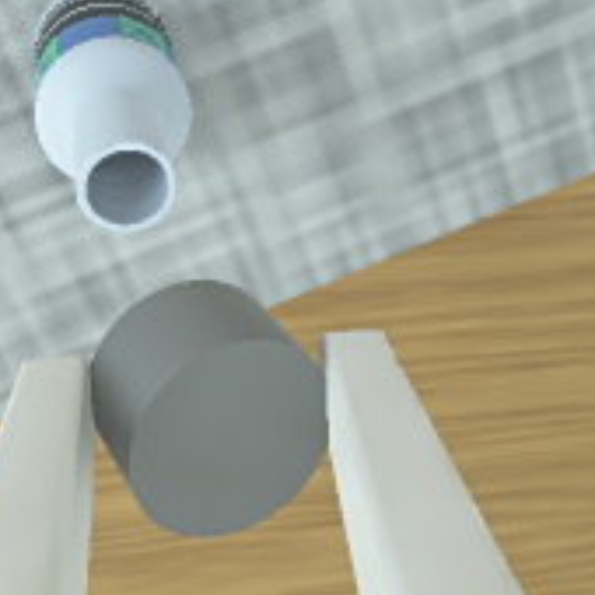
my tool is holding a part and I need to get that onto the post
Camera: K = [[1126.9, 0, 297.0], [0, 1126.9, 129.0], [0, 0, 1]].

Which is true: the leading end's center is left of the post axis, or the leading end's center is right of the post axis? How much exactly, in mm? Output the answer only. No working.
Right, 2 mm
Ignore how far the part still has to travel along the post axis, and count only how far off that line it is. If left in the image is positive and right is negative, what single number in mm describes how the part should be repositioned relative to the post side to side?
+2 mm
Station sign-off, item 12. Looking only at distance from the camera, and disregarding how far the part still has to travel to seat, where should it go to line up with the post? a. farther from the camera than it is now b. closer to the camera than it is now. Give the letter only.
a
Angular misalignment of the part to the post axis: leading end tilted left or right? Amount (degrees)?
Left, 14 degrees
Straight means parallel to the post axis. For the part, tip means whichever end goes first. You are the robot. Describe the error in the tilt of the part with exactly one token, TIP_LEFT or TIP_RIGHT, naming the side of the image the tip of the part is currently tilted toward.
TIP_LEFT
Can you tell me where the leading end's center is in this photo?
[183, 370]
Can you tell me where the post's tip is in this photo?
[127, 188]
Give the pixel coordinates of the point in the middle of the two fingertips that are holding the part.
[207, 380]
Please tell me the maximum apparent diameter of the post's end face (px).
102 px
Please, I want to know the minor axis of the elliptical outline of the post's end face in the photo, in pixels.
91 px
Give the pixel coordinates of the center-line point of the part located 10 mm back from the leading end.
[225, 427]
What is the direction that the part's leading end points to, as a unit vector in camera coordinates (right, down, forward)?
[-0.45, -0.31, 0.84]
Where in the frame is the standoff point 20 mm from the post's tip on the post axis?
[141, 262]
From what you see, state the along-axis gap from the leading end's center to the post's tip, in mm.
45 mm
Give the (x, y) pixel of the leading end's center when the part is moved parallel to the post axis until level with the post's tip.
[141, 172]
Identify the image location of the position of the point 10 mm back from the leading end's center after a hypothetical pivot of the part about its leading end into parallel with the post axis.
[197, 437]
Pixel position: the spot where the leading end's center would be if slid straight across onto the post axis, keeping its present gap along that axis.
[164, 391]
